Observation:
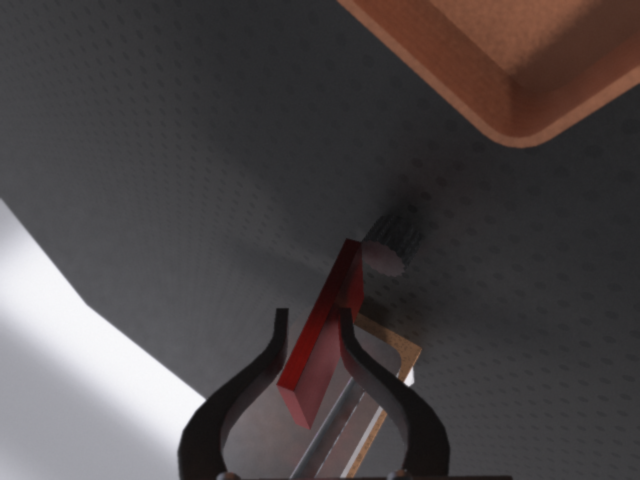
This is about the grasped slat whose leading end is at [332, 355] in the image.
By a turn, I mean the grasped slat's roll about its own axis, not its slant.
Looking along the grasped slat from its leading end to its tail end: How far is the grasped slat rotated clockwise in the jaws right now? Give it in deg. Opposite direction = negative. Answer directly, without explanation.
-24
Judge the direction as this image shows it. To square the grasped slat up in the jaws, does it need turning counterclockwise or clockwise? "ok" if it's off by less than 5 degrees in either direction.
Counterclockwise
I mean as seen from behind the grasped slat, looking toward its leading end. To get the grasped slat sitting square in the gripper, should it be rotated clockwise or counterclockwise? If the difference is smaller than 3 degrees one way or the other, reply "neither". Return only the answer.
Counterclockwise
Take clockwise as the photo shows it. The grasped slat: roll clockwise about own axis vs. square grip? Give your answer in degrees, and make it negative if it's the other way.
24
